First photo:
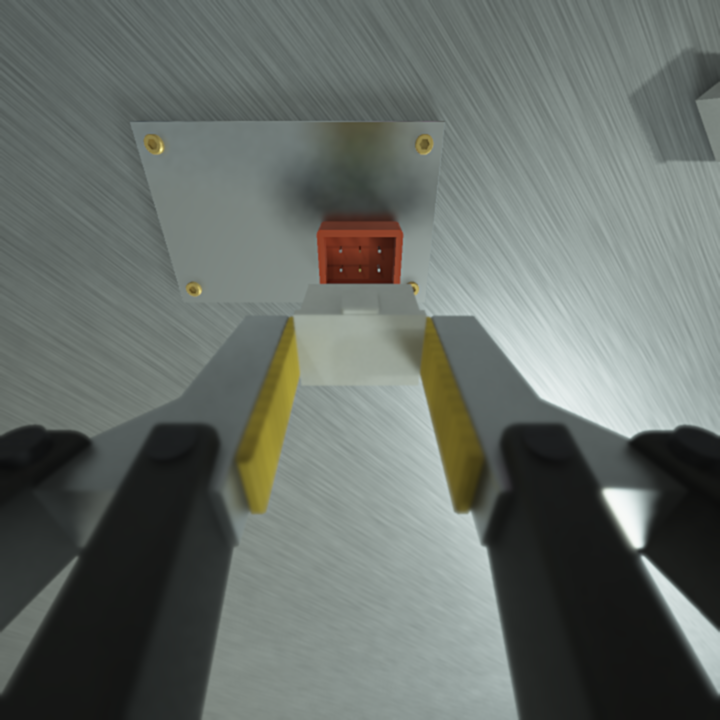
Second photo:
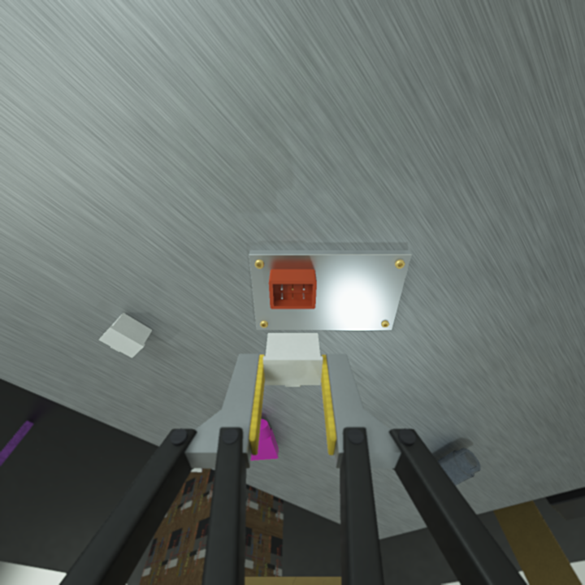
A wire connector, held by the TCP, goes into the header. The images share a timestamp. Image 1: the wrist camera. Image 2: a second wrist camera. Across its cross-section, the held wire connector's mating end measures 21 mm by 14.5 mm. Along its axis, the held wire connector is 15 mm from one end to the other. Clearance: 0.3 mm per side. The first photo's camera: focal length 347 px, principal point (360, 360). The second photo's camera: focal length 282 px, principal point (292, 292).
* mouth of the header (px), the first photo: (359, 262)
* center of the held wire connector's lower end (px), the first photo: (359, 315)
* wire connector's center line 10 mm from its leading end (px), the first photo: (359, 337)
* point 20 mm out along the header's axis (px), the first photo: (359, 286)
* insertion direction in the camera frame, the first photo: [0.00, -0.54, 0.84]
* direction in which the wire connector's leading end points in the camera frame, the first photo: [0.00, -0.54, 0.84]
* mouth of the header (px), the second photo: (292, 295)
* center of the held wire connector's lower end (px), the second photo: (292, 344)
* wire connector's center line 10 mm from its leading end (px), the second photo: (292, 362)
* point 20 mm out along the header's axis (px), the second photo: (292, 319)
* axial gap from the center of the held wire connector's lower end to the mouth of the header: 37.3 mm
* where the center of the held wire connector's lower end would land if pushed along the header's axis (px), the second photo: (292, 295)
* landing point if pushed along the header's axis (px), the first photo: (359, 262)
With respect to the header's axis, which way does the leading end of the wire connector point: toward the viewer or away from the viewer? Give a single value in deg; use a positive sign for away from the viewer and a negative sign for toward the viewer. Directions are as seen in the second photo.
0
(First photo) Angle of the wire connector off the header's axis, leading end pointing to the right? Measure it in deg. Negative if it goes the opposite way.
0
